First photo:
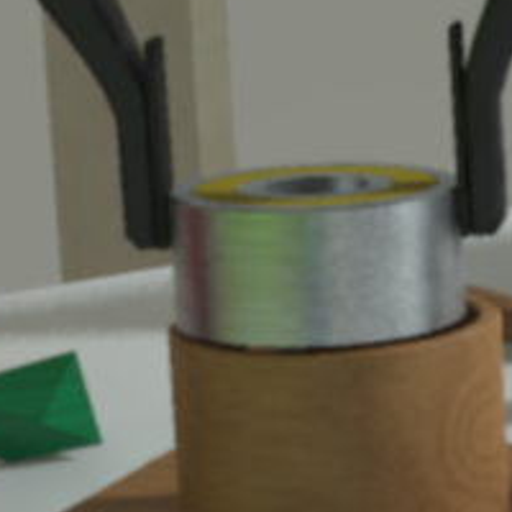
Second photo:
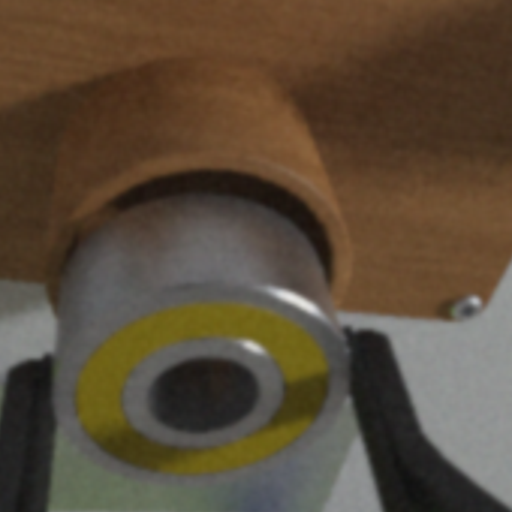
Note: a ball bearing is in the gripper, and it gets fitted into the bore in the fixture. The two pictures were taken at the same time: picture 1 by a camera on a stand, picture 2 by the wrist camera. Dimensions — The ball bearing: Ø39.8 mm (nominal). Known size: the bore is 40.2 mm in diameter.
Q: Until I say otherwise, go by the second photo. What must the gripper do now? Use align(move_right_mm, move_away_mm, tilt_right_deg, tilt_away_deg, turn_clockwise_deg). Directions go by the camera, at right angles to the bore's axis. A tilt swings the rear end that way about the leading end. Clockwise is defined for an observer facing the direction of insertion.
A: align(1.5, -2.7, -1, 0, 0)
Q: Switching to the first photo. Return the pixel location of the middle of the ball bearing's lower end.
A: (320, 315)
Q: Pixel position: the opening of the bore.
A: (334, 318)
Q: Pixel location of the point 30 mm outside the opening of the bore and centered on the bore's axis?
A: (322, 102)
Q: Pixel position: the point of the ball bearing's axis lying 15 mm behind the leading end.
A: (315, 207)
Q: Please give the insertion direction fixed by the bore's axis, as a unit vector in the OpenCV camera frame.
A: [0.05, 0.98, 0.21]
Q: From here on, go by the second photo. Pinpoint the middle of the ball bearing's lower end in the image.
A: (192, 301)
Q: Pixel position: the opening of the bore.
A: (200, 281)
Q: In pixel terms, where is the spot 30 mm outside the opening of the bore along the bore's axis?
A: (220, 454)
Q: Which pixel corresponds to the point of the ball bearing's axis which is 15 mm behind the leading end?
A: (201, 378)
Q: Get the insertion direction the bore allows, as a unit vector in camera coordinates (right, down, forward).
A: [-0.08, -0.57, 0.82]
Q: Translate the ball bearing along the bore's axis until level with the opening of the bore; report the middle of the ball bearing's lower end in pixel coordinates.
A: (192, 296)
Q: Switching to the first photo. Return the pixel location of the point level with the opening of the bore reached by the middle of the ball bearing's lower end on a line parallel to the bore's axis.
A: (321, 322)
